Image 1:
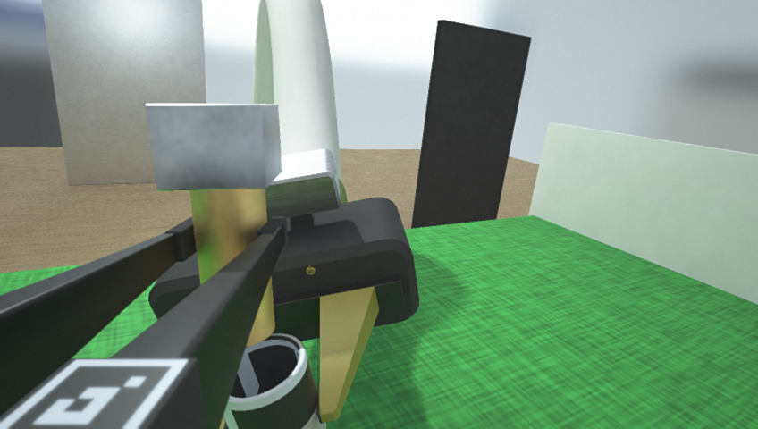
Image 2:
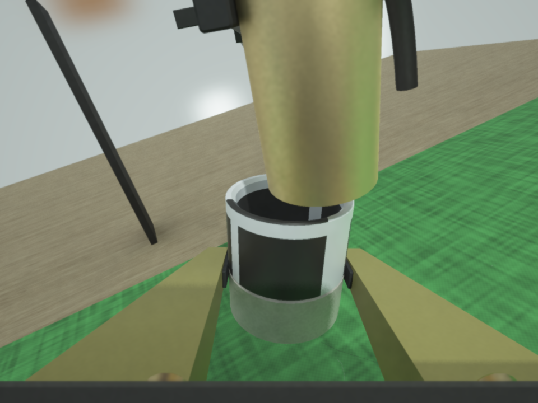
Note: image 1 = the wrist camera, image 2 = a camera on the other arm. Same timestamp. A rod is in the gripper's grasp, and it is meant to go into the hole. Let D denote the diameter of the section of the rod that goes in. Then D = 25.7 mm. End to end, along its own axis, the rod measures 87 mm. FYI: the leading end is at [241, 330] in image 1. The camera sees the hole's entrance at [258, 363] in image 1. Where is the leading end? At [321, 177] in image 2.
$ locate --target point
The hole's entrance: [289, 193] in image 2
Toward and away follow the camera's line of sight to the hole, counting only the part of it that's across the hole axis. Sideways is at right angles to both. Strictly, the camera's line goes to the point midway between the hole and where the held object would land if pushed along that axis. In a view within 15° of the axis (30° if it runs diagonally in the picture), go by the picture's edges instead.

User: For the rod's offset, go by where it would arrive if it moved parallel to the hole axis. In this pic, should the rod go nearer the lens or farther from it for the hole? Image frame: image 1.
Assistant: Nearer
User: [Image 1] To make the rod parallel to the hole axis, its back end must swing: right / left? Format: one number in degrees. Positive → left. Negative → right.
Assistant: 12
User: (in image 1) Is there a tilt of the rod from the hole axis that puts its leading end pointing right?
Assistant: No
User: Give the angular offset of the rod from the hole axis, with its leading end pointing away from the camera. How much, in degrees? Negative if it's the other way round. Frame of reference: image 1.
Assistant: -2
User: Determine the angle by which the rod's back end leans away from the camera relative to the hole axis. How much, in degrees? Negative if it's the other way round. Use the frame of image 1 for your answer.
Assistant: 2
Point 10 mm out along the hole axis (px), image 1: [251, 343]
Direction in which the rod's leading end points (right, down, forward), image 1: [0.00, 0.97, 0.26]
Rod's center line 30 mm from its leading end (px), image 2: [310, 38]
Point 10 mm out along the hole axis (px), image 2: [291, 159]
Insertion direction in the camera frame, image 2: [-0.02, 0.91, 0.42]
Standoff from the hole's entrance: 9 mm
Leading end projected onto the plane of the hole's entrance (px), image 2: [317, 211]
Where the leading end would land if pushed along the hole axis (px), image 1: [248, 348]
